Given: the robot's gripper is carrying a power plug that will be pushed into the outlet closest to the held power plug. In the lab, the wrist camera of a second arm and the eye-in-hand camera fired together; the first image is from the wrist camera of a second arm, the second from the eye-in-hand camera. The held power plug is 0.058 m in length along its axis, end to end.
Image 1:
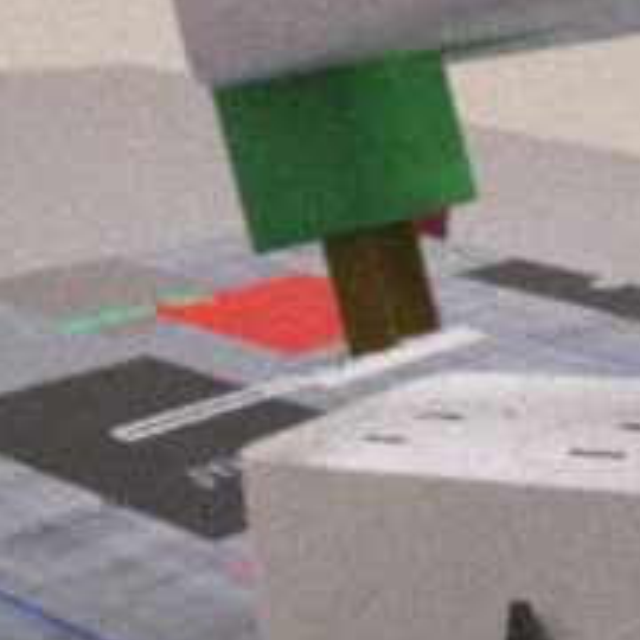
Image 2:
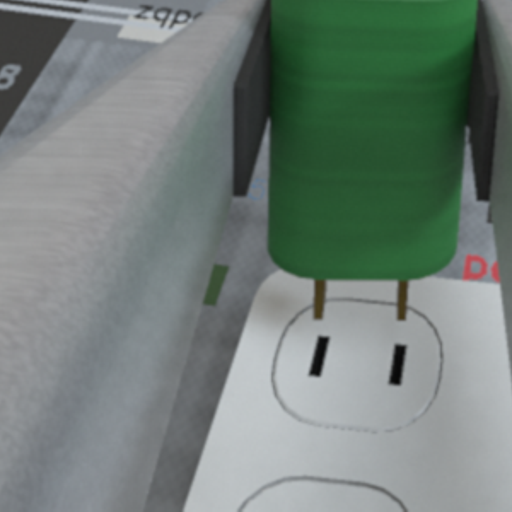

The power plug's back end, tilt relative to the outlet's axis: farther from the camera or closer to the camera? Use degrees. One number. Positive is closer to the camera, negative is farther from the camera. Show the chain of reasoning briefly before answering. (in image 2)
Tip at (360, 306)
50 mm back along its center line: (375, 13)
If it were straight, that would be at (362, 51)
The difference has a component of 43.3 px farther from the camera
At about 4.54 px/mm, that's 43.3 / 4.54 = 9.5 mm
Its back end leans asin(9.5 / 50) = 11° that way, so its tip points closer to the camera
Answer: -11
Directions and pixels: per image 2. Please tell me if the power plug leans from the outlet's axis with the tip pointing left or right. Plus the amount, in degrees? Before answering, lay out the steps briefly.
Tip at (360, 306)
50 mm back along its center line: (375, 13)
If it were straight, that would be at (362, 51)
The difference has a component of 12.8 px right
At about 7.35 px/mm, that's 12.8 / 7.35 = 1.7 mm
Its back end leans asin(1.7 / 50) = 2° that way, so its tip points left
Answer: 2 degrees left
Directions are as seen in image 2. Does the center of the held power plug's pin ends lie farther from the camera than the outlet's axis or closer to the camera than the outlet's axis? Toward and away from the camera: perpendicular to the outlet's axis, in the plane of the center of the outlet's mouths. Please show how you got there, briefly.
Image 2: tip at (360, 306), outlet at (358, 360)
Image 1: tip at (397, 344), outlet at (414, 427)
Let g be the gap along the axis, d the offset away from image 2's camera, and s the offset to the right in image 2
s ≈ 0.3 mm
In image 2 it looks 7.2 mm out along the axis: 0.56 g + 0.83 d = 7.2
In image 1 it looks 10.7 mm out along the axis: 0.97 g + 0.09 d + 0.2 s = 10.7
Solving: g = 10.8 mm, d = 1.4 mm
Answer: farther
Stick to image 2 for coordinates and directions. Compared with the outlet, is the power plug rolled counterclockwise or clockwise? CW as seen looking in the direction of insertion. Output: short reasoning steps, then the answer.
Across its tip, its midline runs from (314, 306) to (406, 307)
Matched to the outlet, that would run from (315, 302) to (405, 311)
So it's rolled about 7° counterclockwise
Answer: counterclockwise
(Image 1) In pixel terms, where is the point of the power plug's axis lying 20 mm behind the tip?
(358, 190)
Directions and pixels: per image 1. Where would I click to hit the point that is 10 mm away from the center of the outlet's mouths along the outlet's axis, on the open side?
(407, 350)
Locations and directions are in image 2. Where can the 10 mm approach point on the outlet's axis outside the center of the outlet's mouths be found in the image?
(358, 318)
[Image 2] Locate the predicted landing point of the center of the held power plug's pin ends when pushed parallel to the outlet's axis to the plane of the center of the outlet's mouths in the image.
(360, 351)
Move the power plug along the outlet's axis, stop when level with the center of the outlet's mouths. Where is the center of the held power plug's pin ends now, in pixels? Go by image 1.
(405, 427)
